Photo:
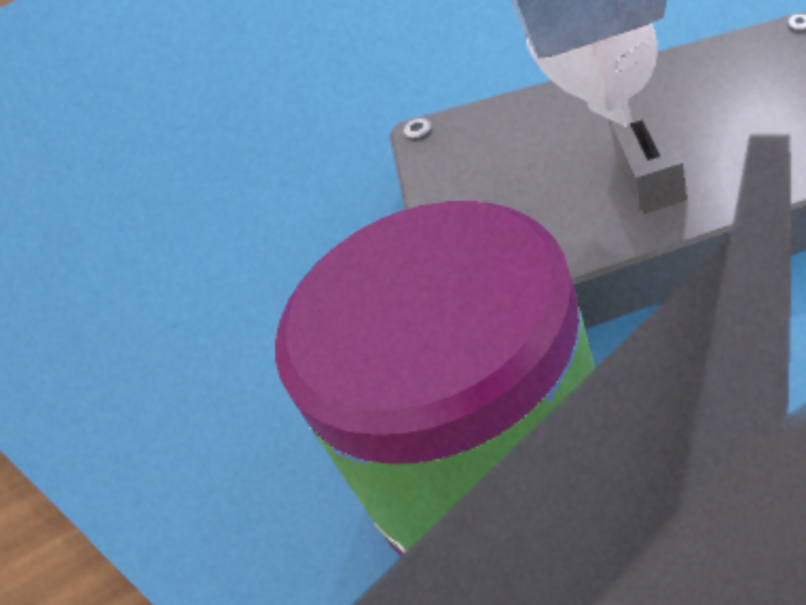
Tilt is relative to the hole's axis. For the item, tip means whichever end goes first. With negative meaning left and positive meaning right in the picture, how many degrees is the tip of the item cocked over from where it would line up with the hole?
3.3°

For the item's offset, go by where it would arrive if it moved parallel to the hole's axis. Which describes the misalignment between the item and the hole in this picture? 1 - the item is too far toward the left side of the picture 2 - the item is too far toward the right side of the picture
1

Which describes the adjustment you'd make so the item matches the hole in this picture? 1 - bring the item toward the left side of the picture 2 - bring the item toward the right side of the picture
2

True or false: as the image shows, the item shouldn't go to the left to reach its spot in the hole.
True

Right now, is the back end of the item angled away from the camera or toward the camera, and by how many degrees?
Away from the camera, 5.7 degrees

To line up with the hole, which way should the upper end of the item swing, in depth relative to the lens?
Toward the lens

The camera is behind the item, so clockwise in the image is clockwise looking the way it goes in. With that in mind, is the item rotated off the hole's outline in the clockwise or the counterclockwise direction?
It's rotated off in the counterclockwise direction.
